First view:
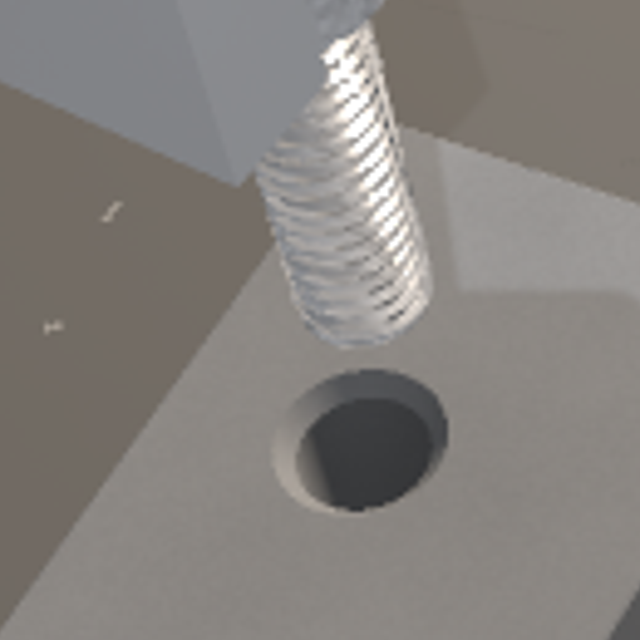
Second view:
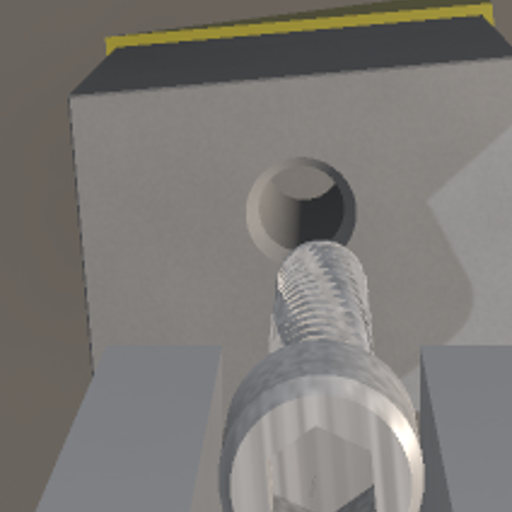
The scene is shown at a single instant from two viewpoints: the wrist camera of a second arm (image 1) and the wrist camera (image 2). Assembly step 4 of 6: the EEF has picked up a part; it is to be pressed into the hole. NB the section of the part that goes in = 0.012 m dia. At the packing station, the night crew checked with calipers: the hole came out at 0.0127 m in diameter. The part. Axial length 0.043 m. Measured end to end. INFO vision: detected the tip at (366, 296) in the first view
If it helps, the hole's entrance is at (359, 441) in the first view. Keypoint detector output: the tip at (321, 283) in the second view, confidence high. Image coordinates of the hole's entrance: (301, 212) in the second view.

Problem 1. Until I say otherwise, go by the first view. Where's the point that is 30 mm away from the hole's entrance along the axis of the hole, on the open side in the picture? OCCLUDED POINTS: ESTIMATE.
(287, 206)
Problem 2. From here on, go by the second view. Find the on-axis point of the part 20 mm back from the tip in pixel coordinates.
(321, 359)
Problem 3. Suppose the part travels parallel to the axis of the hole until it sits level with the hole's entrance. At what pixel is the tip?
(321, 232)
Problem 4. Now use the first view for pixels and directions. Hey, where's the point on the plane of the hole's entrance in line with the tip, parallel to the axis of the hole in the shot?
(403, 430)
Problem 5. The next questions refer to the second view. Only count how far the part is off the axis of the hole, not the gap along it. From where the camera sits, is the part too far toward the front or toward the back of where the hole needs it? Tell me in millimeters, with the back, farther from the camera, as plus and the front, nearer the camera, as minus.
+2.8 mm
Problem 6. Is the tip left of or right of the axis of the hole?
Right
